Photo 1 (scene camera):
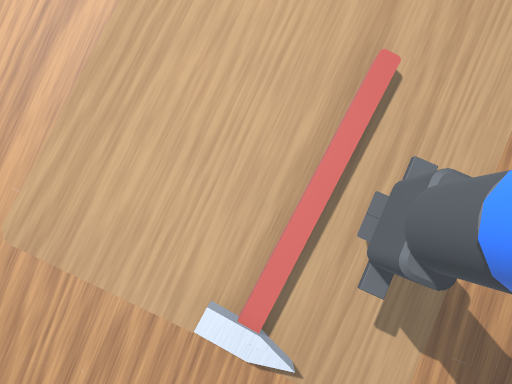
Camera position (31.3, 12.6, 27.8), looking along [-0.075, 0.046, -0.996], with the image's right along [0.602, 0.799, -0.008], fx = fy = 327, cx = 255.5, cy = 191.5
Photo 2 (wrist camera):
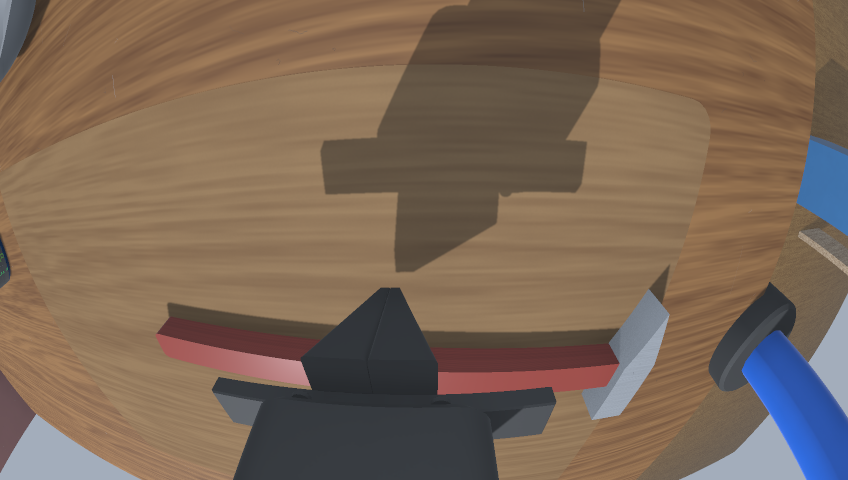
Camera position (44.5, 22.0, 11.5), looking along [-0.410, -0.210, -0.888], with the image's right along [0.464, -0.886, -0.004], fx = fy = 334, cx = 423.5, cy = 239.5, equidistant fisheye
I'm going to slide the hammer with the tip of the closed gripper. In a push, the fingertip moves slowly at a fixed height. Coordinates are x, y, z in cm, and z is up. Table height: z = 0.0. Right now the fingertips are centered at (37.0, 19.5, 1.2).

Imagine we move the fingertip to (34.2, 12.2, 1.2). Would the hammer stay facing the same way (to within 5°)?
No
